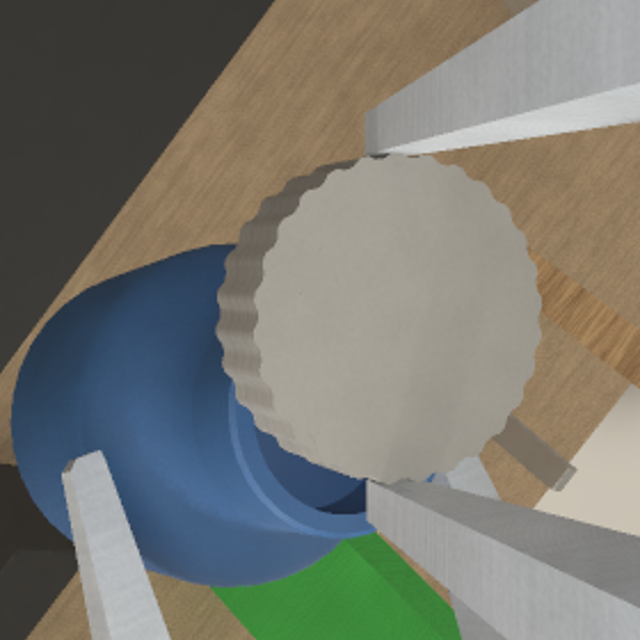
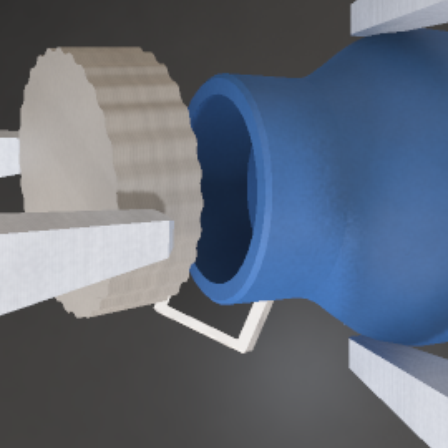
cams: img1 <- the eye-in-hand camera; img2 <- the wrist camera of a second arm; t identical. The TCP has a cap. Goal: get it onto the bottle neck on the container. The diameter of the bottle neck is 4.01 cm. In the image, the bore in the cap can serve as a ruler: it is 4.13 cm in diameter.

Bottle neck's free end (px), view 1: (348, 407)
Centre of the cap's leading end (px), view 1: (362, 314)
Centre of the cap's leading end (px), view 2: (140, 175)
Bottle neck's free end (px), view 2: (214, 188)
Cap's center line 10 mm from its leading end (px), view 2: (86, 181)
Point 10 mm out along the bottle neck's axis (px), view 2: (158, 189)
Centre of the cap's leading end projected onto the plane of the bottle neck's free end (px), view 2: (184, 175)
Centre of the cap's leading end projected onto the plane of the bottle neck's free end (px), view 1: (334, 319)

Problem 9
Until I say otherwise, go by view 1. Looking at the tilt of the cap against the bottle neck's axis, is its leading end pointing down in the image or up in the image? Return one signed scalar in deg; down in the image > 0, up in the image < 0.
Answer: -6.8

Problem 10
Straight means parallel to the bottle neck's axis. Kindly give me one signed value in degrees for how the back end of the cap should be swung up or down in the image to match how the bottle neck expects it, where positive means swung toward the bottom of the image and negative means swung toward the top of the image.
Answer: -6.8°

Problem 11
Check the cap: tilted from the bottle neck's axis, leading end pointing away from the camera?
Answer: Yes

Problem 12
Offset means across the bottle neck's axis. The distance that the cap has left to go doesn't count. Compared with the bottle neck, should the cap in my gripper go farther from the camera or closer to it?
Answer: It should go farther from the camera.

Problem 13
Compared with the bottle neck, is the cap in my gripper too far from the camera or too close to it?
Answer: It's too close to the camera.

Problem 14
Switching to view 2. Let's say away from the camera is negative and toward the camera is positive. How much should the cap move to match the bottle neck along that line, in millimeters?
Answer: +13.8 mm

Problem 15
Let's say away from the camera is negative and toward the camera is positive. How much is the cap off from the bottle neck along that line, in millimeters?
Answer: -13.8 mm

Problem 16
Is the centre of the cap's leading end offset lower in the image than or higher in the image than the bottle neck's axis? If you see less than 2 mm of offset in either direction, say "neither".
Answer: Higher

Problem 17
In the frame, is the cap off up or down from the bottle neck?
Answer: up
